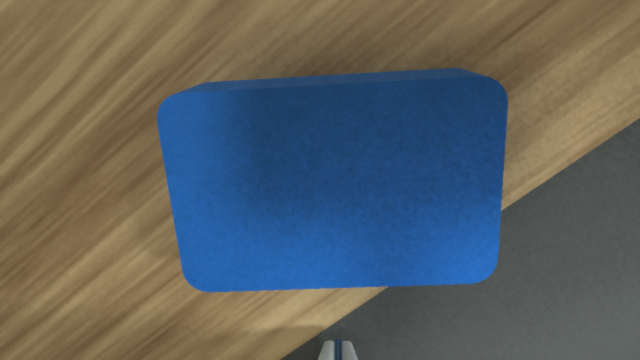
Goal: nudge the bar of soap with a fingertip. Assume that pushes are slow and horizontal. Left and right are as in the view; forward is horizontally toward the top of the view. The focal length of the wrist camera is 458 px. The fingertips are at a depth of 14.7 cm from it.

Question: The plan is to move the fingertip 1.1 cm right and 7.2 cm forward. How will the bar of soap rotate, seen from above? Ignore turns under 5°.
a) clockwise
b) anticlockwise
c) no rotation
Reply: b

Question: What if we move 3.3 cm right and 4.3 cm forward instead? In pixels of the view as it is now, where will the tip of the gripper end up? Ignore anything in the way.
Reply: (452, 236)

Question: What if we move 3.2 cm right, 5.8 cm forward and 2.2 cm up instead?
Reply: (479, 221)
